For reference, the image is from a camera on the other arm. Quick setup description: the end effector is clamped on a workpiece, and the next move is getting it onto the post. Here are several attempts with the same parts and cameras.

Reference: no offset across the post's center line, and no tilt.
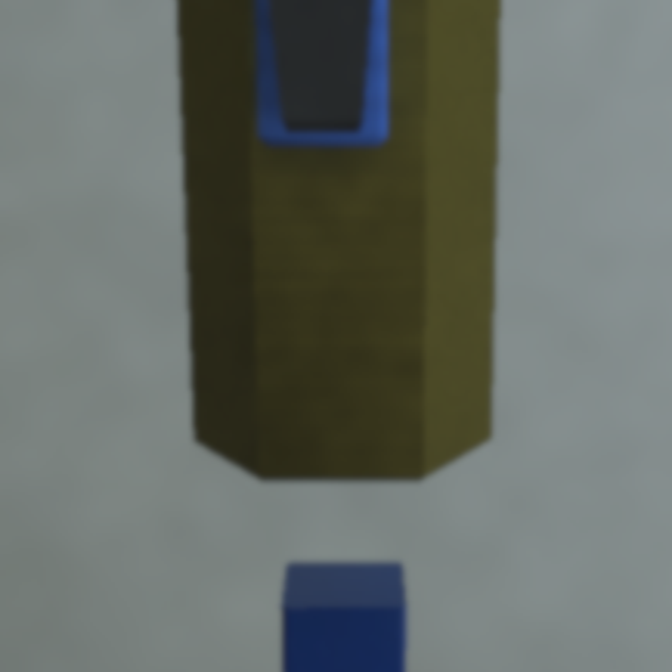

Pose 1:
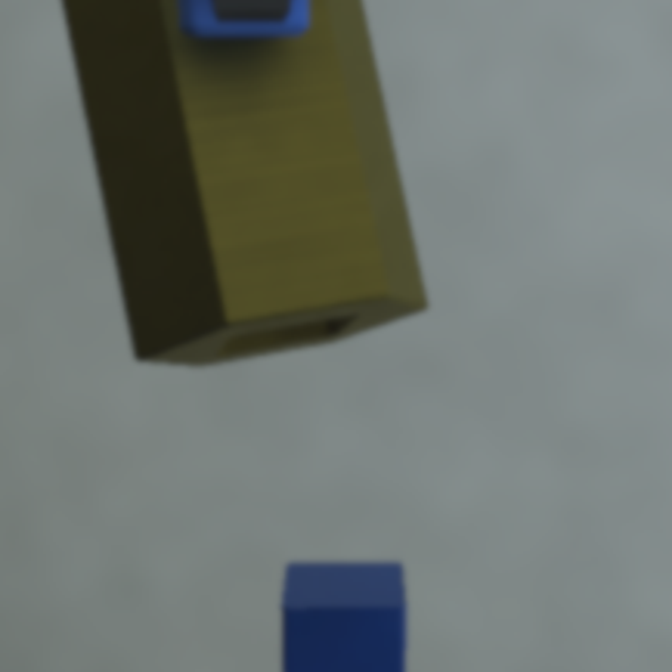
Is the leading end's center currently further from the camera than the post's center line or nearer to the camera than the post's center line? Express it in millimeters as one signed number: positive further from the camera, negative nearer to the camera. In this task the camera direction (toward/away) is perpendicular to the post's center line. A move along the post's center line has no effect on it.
0.3
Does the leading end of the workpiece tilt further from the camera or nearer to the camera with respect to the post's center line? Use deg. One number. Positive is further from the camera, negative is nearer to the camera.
-19
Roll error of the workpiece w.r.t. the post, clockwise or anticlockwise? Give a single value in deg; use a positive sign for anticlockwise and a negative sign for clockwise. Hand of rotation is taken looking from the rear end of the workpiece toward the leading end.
15
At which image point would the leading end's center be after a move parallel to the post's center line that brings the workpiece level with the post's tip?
[291, 583]
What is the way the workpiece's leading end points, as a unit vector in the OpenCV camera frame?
[0.21, 0.98, -0.05]

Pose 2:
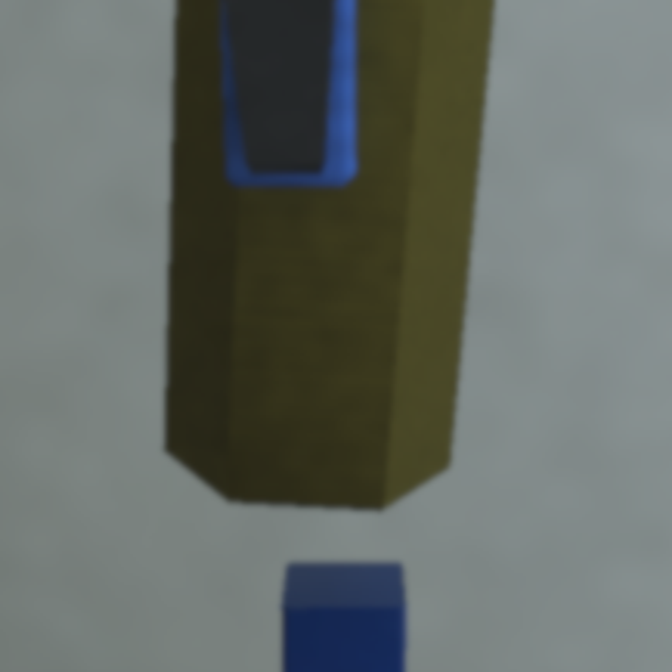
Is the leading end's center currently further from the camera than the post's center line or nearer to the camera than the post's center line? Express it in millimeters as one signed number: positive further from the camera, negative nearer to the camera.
3.6
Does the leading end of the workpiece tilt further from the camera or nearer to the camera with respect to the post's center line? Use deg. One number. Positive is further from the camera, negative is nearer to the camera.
3
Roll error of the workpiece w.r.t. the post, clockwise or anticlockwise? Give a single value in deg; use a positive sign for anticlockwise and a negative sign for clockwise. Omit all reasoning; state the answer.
1
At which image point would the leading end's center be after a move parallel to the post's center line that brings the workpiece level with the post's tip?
[309, 567]
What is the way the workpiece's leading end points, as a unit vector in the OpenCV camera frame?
[-0.07, 0.95, 0.32]

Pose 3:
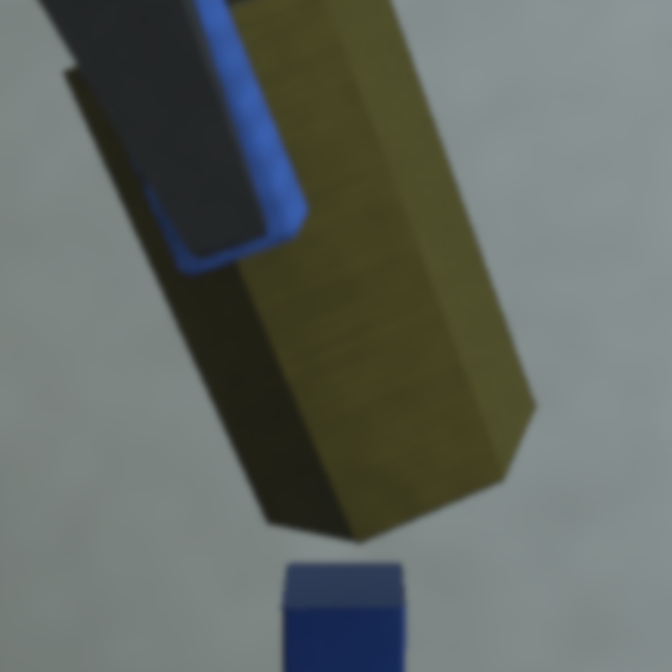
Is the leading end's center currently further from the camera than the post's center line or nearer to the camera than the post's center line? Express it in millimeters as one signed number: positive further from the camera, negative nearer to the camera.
0.5
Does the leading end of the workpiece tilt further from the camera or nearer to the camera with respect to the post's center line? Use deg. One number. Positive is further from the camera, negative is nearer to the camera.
7
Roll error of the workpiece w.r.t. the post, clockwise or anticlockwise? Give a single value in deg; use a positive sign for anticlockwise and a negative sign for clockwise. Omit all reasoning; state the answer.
9
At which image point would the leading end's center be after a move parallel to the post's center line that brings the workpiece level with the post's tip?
[403, 581]
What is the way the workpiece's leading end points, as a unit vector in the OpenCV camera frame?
[0.35, 0.87, 0.35]

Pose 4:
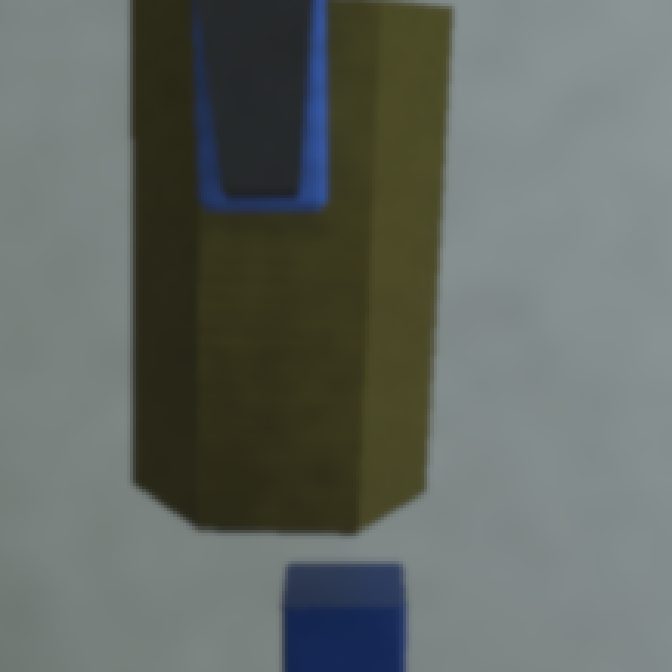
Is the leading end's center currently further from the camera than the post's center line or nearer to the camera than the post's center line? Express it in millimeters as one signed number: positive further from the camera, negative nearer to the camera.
0.9
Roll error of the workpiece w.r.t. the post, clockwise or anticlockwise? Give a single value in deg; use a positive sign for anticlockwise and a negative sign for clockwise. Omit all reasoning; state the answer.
2
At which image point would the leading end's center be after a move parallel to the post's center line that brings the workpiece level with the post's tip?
[282, 580]
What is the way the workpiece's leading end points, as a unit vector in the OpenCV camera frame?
[-0.04, 0.96, 0.27]
